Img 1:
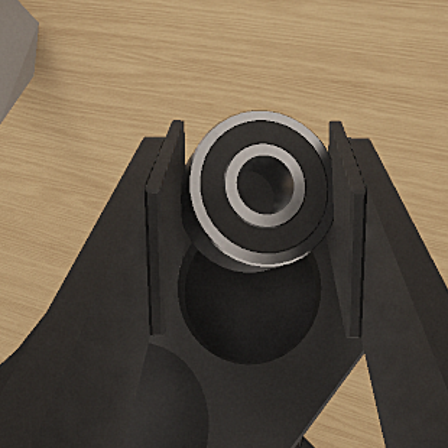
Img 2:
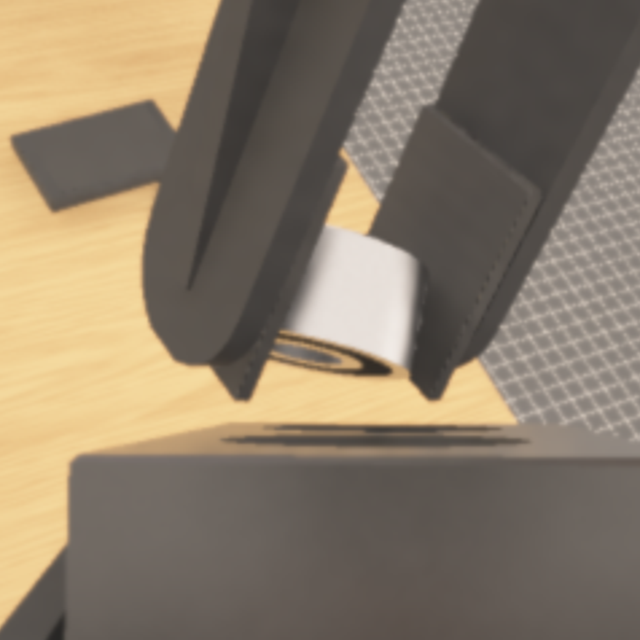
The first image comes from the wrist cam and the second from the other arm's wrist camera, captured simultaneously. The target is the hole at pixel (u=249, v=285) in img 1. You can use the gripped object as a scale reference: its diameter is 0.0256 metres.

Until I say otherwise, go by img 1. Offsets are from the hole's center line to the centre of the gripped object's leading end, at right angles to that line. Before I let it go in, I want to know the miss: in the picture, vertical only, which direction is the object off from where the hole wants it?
Up
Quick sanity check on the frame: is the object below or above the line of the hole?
Above
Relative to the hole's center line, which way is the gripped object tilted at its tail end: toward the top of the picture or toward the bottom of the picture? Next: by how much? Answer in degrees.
Down, 0.9°
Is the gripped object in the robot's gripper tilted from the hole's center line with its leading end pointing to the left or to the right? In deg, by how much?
Left, 14.1°
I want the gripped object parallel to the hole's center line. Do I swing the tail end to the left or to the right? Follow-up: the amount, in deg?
Left, 14.1°
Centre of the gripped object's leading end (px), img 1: [248, 197]
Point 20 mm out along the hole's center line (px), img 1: [247, 275]
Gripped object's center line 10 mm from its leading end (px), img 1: [261, 187]
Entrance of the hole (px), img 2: [382, 427]
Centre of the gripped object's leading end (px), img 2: [303, 353]
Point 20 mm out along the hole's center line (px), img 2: [383, 245]
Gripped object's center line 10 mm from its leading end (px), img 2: [320, 272]
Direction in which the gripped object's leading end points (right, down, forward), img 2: [-0.20, 0.96, -0.19]
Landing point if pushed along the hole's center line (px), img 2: [302, 424]
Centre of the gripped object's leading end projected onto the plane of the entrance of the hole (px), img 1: [248, 206]
